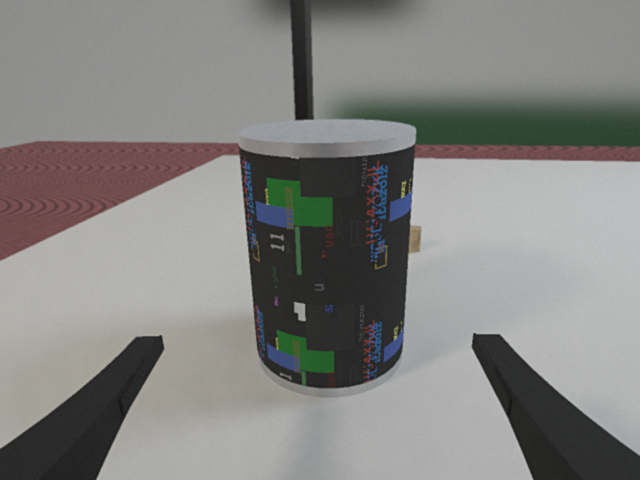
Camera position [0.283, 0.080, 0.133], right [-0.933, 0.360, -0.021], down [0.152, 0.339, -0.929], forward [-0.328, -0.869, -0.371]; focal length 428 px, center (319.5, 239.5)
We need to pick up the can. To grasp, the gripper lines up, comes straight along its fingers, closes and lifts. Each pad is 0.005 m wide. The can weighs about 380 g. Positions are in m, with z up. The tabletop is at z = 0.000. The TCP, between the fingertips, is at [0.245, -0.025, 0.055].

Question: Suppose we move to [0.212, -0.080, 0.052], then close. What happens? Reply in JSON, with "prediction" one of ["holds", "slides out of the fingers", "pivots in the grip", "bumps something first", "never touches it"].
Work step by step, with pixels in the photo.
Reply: Open fingertips: [237, 265] and [450, 262]
Their height above the table: 0.052 m
Way in: clear.
The fingers overlap it by 0.027 m from their tips.
Width at the pads: 0.070 m
Once gripped, the pads press on it about 20° from head-on.
Weight: about 380 g
Center of mass: [328, 248]
The pads can hold that.
Answer: {"prediction": "holds"}

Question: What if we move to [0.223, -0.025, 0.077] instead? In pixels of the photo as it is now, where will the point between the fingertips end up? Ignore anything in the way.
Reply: [383, 264]

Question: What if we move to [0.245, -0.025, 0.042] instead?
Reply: [317, 373]

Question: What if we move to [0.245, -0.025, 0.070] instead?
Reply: [315, 297]

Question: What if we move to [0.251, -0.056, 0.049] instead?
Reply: [275, 314]

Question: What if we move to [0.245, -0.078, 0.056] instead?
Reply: [272, 269]

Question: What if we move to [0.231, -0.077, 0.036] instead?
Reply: [306, 307]

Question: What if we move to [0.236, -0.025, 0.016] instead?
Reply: [344, 428]

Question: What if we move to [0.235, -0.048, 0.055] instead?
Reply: [322, 299]
